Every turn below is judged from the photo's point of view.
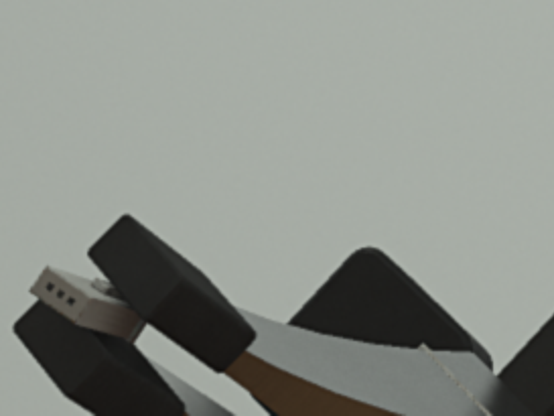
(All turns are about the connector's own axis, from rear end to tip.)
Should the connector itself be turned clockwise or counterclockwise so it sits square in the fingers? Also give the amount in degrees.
Clockwise, 11.1 degrees

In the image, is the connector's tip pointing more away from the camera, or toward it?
Toward
